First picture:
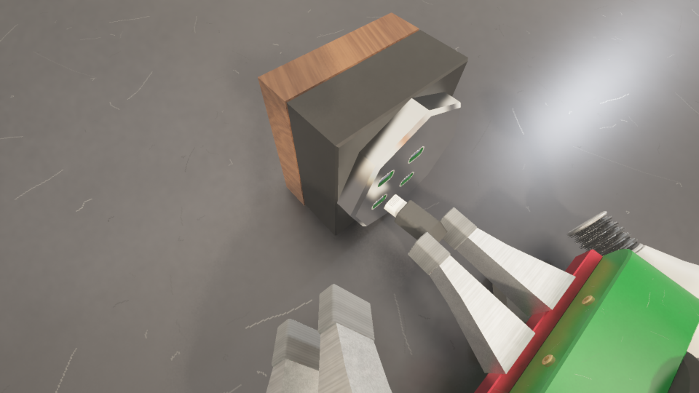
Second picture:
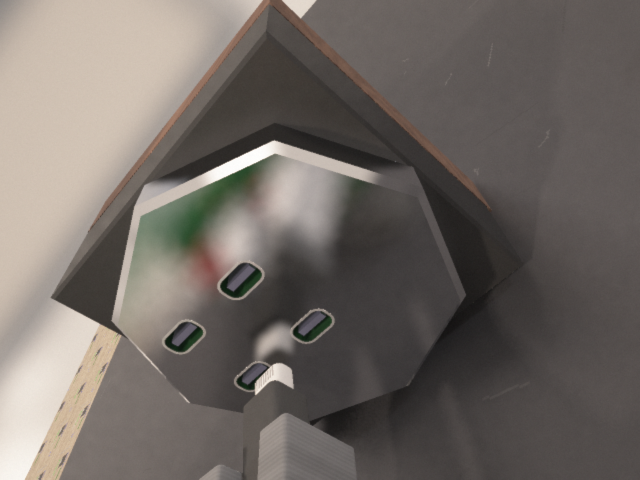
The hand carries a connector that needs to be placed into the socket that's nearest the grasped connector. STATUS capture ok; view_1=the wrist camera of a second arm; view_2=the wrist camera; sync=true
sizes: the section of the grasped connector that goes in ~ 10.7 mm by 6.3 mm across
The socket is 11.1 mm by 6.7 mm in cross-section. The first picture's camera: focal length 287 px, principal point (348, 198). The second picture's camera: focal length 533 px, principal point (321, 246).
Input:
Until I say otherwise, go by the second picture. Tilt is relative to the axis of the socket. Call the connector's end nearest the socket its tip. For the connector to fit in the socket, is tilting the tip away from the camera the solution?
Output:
No
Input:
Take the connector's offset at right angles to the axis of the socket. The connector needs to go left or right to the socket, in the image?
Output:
Left
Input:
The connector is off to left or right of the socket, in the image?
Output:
Right
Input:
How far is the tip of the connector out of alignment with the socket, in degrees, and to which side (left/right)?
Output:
3.0 degrees, left
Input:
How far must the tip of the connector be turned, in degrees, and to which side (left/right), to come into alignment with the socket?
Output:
3.0 degrees, right
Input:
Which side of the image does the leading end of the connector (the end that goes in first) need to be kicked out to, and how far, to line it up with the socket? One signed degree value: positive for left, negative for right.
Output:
-3.0°
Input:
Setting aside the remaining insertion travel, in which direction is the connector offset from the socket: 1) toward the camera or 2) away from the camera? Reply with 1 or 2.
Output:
1
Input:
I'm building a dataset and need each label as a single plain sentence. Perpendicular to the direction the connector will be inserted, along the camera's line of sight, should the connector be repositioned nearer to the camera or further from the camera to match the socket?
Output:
It should be repositioned further from the camera.
